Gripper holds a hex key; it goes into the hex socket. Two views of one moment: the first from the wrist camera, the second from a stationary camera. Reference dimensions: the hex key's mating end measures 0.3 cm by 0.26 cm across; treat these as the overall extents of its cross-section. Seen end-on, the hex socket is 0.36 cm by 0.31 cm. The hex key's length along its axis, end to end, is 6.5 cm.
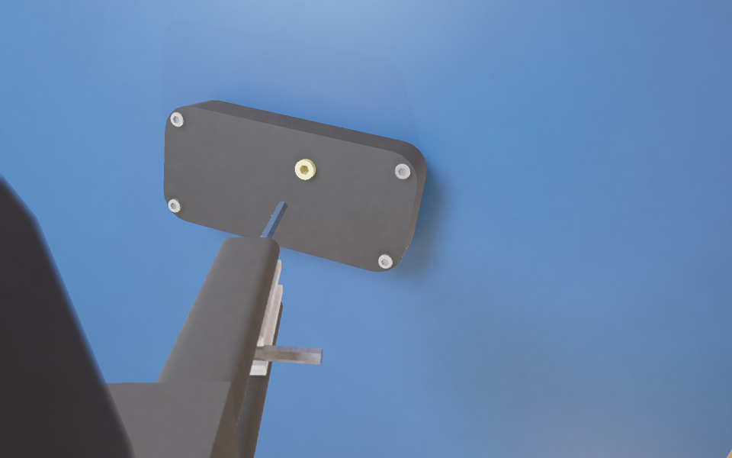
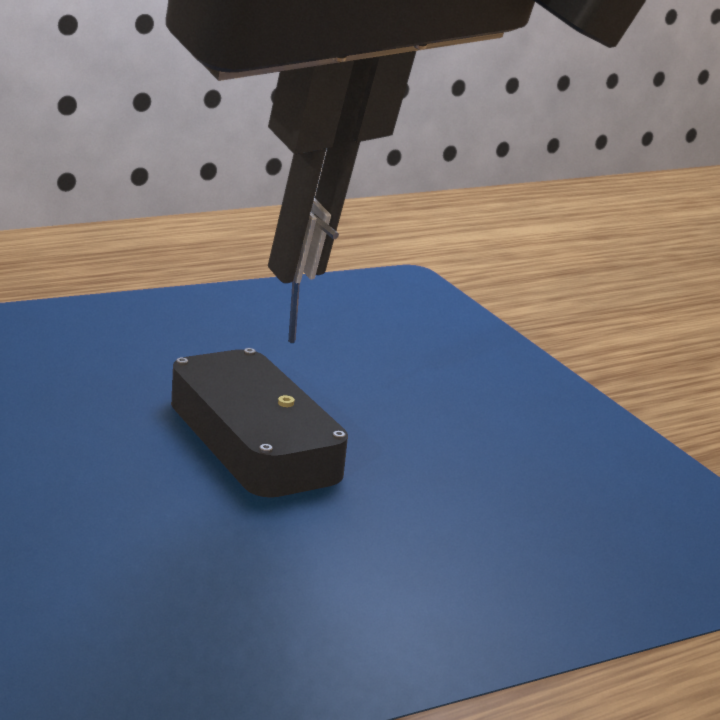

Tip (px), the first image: (282, 205)
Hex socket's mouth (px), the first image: (304, 170)
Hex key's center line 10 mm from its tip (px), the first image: (274, 221)
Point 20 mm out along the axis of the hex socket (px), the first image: (280, 184)
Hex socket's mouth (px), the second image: (286, 399)
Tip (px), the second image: (291, 341)
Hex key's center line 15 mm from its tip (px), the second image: (294, 311)
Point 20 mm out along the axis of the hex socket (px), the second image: (290, 356)
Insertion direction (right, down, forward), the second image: [-0.10, 0.90, 0.42]
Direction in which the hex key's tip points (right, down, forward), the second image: [-0.09, 0.79, 0.61]
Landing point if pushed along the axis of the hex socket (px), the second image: (286, 405)
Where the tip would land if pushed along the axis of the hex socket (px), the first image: (317, 181)
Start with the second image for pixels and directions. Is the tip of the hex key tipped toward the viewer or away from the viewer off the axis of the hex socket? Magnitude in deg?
13 deg away
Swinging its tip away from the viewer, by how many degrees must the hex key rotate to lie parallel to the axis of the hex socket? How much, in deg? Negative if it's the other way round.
-13
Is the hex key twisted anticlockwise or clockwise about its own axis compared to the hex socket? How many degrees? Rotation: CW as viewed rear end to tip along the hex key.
Can't tell exactly from this view: probably between 0 deg and 29 deg anticlockwise. A closer look or another angle would help.
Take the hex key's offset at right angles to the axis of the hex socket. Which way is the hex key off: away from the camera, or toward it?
toward
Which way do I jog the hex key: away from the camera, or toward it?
away
